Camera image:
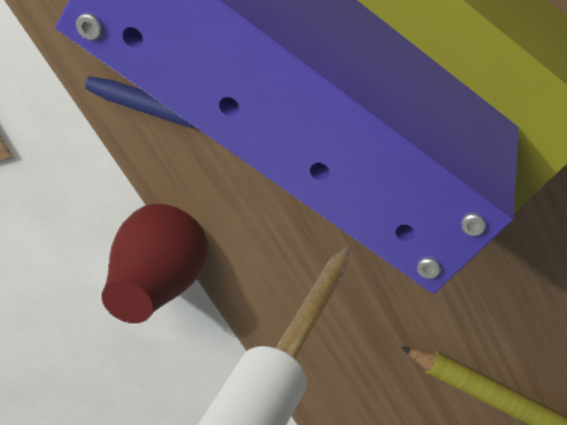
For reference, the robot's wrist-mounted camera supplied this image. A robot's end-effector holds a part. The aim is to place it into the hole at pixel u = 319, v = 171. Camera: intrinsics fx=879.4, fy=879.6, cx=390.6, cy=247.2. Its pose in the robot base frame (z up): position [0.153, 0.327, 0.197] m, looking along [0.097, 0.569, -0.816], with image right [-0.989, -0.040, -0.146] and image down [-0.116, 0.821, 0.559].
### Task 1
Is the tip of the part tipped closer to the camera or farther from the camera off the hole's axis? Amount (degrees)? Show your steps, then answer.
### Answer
Tip at (348, 247)
30 mm back along its center line: (279, 363)
If it were straight, that would be at (308, 366)
The difference has a component of 9.2 px farther from the camera
At about 5.1 px/mm, that's 9.2 / 5.1 = 1.8 mm
Its tail end leans asin(1.8 / 30) = 3° that way, so its tip points closer to the camera
Answer: 3° closer
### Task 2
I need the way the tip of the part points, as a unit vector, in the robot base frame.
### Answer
[-0.14, -0.02, -0.99]
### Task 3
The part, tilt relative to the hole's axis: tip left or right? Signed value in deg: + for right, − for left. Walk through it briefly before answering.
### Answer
Tip at (348, 247)
30 mm back along its center line: (279, 363)
If it were straight, that would be at (308, 366)
The difference has a component of 27.8 px left
At about 7.04 px/mm, that's 27.8 / 7.04 = 3.9 mm
Its tail end leans asin(3.9 / 30) = 7° that way, so its tip points right
Answer: +7
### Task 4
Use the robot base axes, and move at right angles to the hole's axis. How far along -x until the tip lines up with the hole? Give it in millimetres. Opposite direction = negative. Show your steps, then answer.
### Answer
Move right ≈ -9.8 mm, along [-0.95, 0.30, 0.00]
Move farther from the camera ≈ 5.5 mm, along [0.30, 0.95, 0.00]
x: -9.8 × -0.95 + 5.5 × 0.3 = 11.0 mm
Answer: -11.0
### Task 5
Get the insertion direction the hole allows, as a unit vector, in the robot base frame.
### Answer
[0.00, 0.00, -1.00]
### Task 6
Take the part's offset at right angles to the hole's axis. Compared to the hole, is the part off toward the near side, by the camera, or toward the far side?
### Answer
Toward the near side, 5.5 mm.
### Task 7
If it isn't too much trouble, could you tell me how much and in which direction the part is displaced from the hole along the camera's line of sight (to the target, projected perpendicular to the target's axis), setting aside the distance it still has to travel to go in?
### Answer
5.5 mm toward the camera
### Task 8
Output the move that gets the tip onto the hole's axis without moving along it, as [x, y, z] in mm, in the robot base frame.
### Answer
[11.0, 2.3, 0.0]
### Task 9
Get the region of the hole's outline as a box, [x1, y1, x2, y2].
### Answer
[309, 162, 329, 180]
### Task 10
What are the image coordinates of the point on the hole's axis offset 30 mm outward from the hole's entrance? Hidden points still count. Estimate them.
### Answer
(282, 257)
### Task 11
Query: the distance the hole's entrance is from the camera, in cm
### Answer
17.6 cm
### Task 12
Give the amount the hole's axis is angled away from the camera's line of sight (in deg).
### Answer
32
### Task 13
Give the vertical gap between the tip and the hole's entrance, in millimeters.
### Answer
28.1
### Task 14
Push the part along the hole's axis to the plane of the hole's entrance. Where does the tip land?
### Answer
(374, 167)
